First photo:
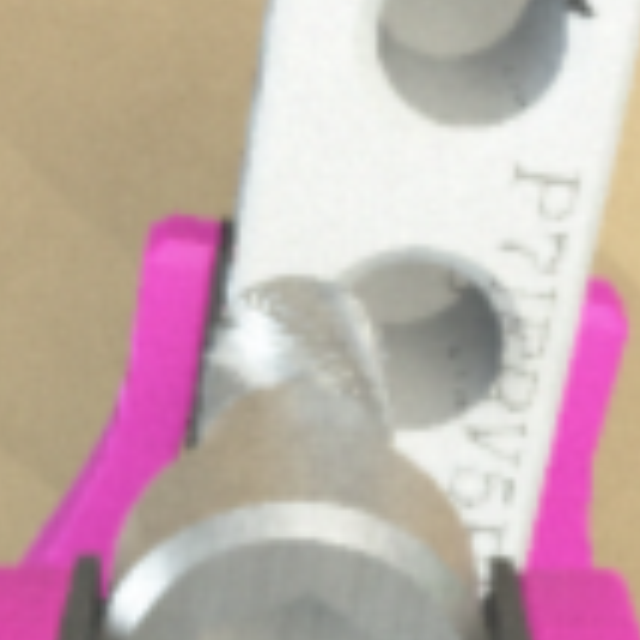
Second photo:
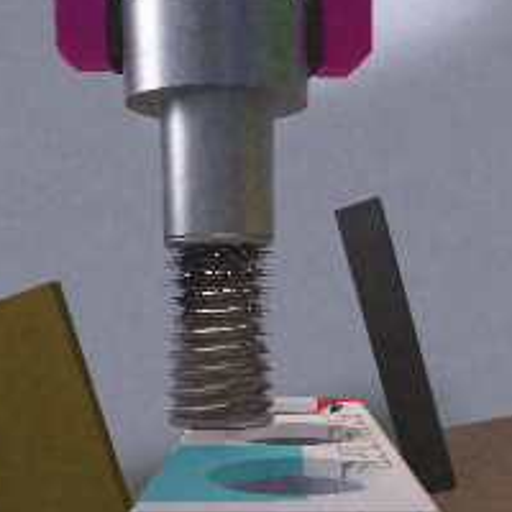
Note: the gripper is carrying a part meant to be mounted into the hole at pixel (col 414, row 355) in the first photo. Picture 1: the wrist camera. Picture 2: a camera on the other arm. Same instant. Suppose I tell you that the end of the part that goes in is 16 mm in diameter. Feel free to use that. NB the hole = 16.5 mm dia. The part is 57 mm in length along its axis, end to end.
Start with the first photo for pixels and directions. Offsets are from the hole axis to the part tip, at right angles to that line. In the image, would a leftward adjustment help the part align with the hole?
No

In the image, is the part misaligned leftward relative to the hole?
Yes

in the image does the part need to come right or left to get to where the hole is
right

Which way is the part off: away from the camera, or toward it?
toward

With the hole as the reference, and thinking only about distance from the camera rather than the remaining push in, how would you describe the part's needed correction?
Further from the camera
